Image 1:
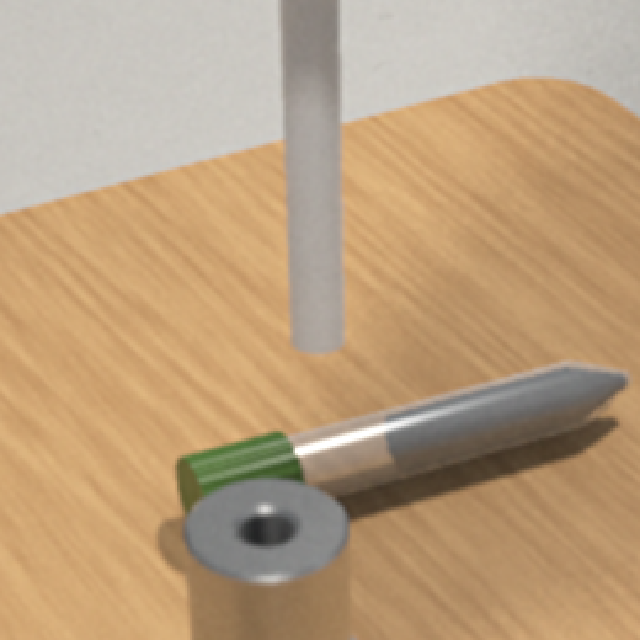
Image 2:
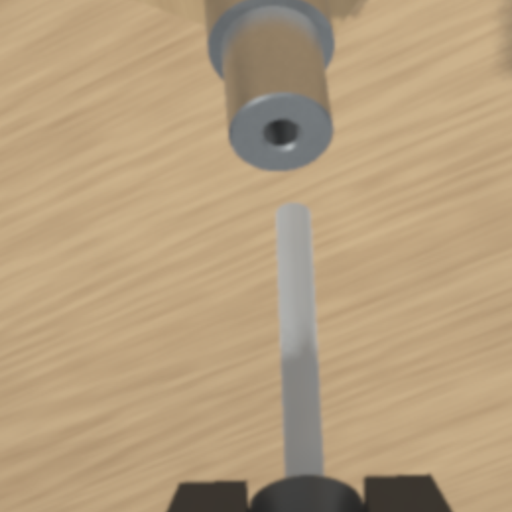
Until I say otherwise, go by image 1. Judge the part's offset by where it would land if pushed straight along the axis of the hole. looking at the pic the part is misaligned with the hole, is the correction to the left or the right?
to the left
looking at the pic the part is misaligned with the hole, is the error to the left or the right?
to the right
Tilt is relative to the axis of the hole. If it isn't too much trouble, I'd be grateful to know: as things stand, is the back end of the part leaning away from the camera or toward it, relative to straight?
Away
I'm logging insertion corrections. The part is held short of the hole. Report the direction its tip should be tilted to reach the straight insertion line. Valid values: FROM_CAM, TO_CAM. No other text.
FROM_CAM
